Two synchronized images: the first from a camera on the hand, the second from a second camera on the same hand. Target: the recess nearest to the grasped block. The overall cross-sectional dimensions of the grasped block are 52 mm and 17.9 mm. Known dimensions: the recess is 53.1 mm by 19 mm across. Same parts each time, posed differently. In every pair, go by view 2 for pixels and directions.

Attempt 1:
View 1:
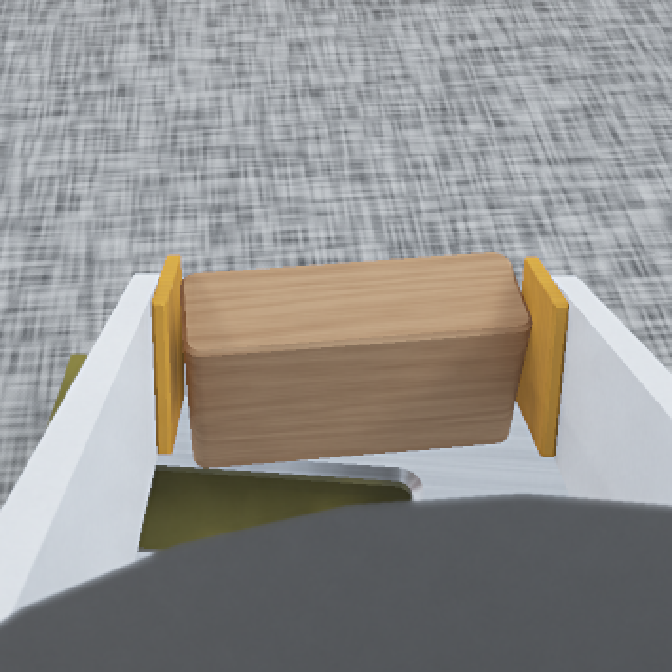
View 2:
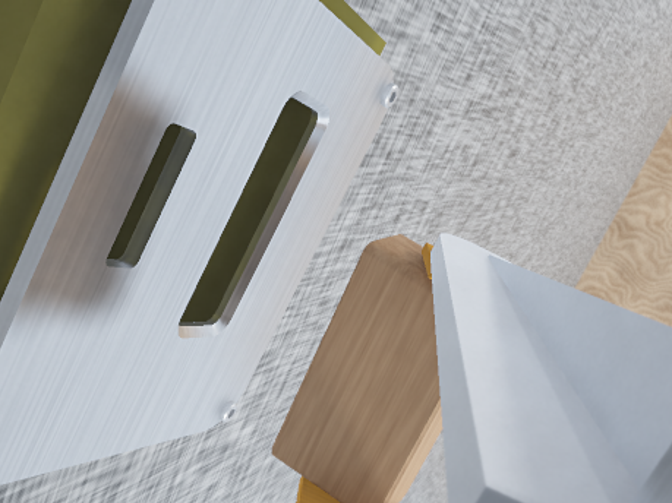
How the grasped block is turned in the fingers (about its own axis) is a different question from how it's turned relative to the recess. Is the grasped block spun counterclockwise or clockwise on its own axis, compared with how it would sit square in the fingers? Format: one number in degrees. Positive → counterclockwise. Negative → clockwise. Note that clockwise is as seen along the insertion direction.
6.5
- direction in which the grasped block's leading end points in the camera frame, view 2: [-0.82, -0.52, 0.25]

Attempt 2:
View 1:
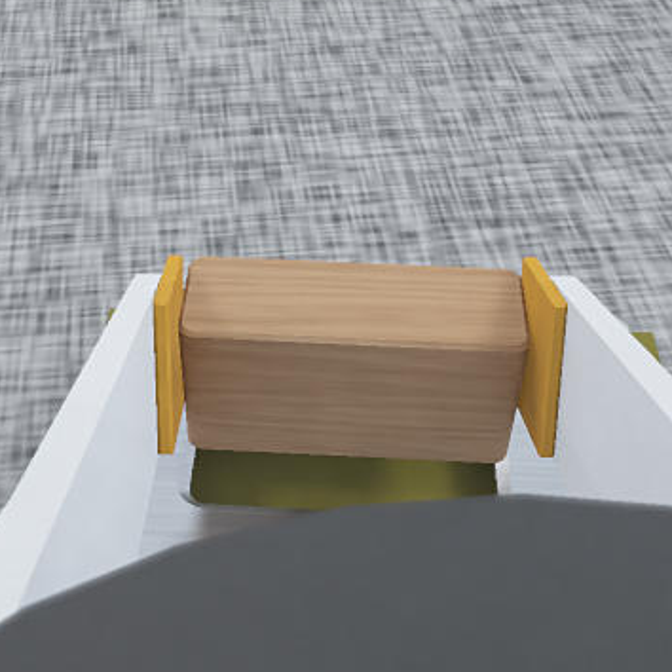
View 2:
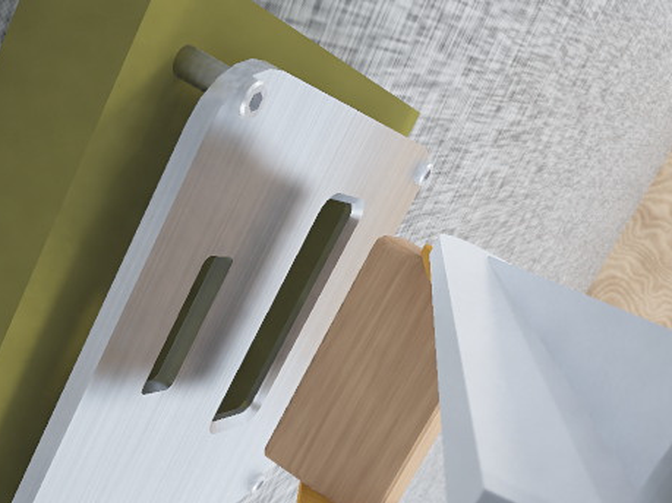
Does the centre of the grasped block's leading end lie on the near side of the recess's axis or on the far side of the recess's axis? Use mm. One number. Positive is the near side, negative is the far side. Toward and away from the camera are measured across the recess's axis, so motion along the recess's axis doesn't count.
0.0
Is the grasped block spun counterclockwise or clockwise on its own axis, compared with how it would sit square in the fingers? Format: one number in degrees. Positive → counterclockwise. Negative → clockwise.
-3.2
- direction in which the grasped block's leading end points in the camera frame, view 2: [-0.82, -0.52, 0.25]

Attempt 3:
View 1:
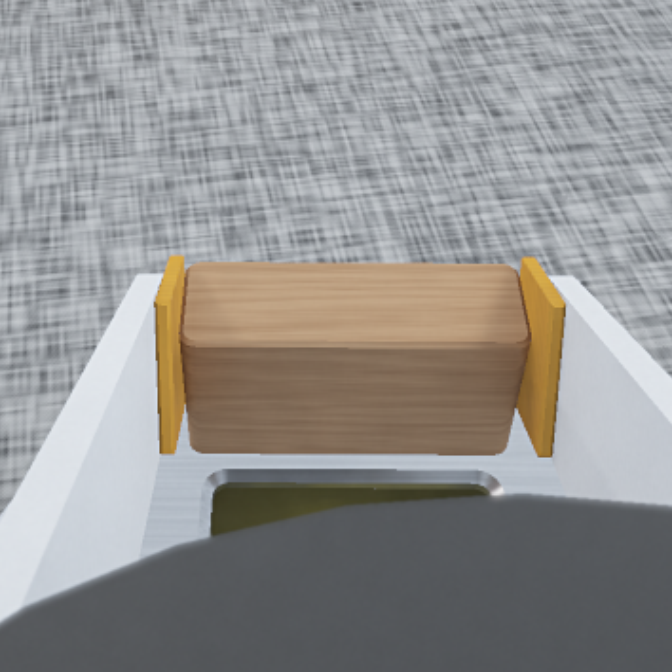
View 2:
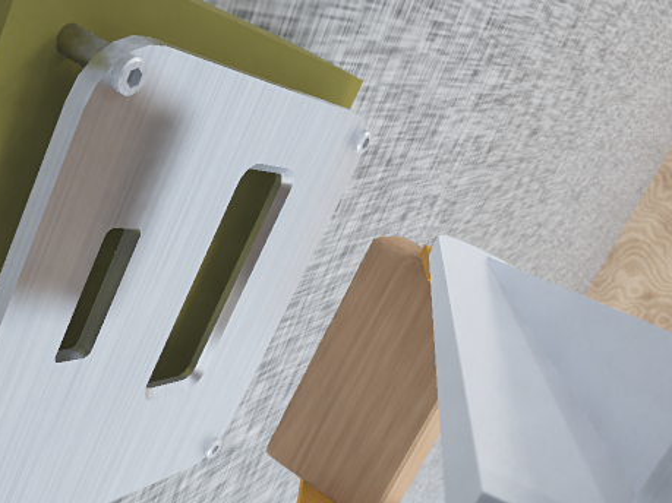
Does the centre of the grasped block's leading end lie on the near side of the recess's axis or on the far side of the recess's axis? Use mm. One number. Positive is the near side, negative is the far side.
-0.6
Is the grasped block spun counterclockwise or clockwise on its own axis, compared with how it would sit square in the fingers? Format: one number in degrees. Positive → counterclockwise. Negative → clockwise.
0.0
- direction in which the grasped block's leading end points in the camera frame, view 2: [-0.81, -0.52, 0.28]
